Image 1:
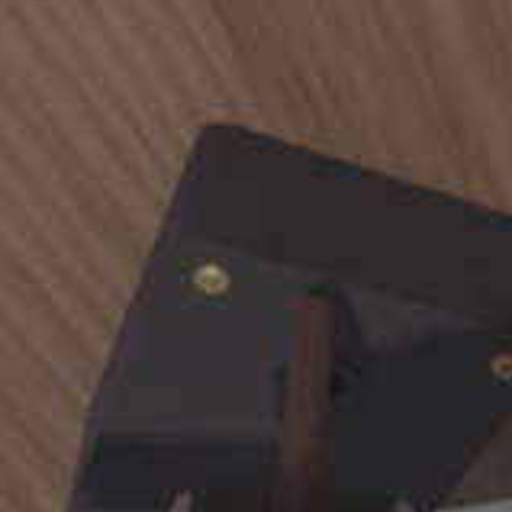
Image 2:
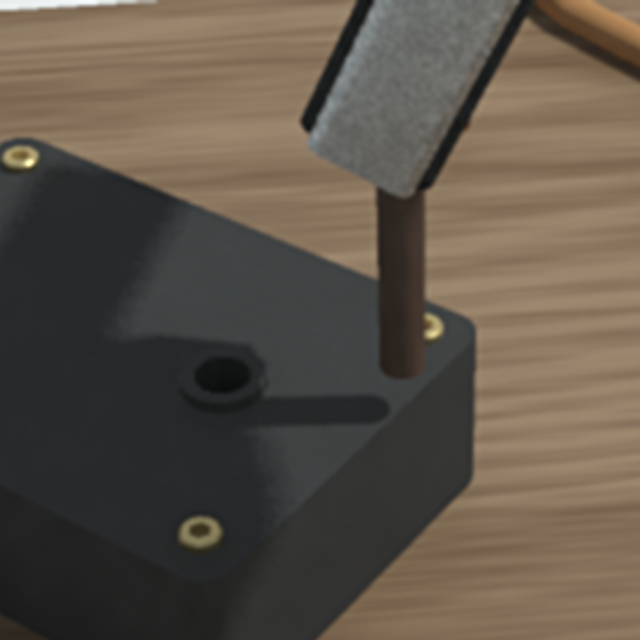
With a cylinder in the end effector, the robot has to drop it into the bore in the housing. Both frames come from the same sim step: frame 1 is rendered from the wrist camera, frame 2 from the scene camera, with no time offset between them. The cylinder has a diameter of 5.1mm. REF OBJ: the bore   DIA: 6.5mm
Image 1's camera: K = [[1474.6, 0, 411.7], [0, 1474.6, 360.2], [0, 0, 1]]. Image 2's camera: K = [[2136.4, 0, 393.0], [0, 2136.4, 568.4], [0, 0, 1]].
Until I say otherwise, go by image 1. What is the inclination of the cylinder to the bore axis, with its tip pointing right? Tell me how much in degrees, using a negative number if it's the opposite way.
0
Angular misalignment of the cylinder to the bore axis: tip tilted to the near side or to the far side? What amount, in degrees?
0°
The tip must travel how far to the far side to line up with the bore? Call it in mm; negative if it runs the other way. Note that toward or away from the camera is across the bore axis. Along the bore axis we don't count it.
20.7
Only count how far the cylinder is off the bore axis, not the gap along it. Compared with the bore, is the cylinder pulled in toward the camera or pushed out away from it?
Pulled in
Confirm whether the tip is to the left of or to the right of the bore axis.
left
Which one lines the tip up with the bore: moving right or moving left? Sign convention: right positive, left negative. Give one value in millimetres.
2.1
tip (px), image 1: (315, 310)
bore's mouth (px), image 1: (324, 385)
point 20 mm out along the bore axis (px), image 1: (314, 506)
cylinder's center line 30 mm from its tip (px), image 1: (296, 510)
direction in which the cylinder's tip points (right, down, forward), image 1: [0.03, -0.77, 0.64]
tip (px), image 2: (402, 364)
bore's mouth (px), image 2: (222, 374)
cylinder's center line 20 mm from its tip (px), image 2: (400, 214)
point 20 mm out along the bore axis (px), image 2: (209, 228)
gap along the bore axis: 4.8 mm
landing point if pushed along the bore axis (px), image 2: (402, 398)
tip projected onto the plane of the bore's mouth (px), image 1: (318, 282)
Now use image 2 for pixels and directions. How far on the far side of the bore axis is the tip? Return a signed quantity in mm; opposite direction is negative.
-5.7
